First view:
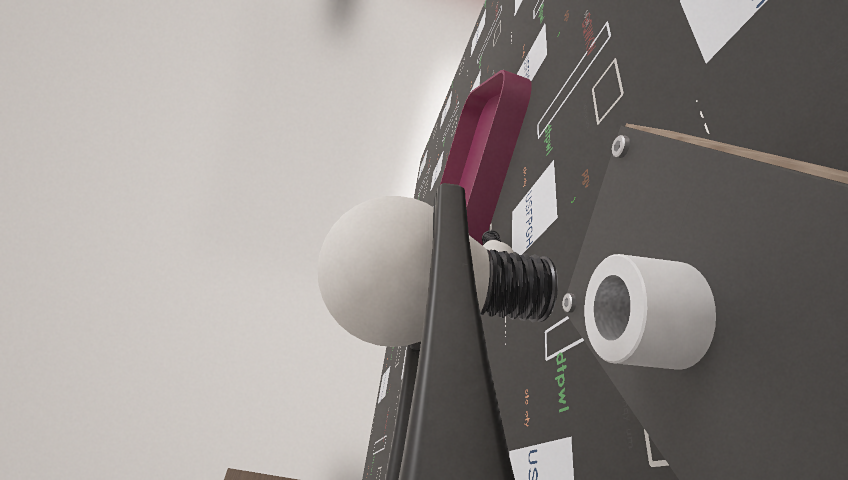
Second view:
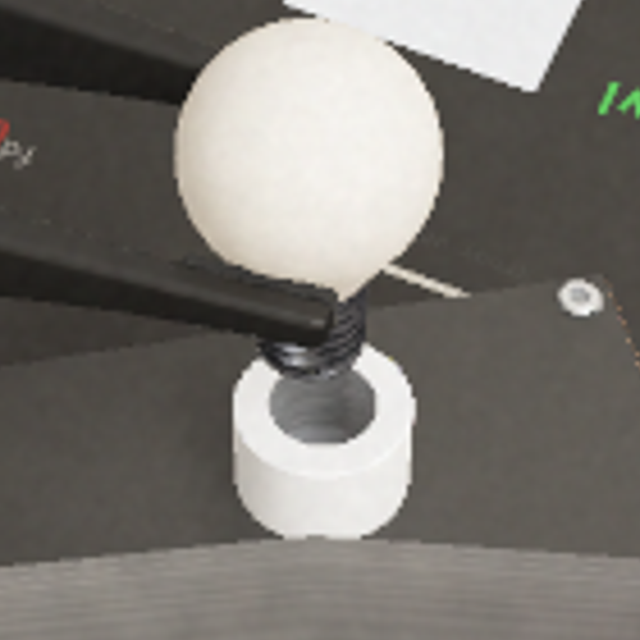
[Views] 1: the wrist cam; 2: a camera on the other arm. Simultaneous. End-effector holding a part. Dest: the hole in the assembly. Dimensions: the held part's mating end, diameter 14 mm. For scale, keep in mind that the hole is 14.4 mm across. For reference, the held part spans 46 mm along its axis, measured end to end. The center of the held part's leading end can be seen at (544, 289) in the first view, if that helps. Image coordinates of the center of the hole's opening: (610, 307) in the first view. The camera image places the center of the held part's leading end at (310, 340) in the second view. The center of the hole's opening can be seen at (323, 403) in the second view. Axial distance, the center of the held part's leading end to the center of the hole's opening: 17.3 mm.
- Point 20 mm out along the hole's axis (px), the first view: (523, 297)
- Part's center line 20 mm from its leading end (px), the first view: (450, 277)
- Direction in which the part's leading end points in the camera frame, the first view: [0.98, 0.14, 0.13]
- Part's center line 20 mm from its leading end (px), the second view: (309, 227)
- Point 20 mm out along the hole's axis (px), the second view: (324, 300)
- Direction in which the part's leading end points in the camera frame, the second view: [0.00, 0.58, 0.81]
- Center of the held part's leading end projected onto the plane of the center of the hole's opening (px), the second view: (310, 427)
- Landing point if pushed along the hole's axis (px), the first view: (621, 298)
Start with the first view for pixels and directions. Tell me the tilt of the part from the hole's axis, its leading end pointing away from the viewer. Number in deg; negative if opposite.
1
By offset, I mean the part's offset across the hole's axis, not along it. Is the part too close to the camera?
Yes.
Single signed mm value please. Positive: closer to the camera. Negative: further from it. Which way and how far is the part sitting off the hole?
3.9
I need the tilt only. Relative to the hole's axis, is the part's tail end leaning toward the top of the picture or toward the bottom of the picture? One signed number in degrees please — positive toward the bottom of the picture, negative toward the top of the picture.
-1
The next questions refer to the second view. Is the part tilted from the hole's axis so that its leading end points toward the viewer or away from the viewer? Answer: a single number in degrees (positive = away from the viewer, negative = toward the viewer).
1
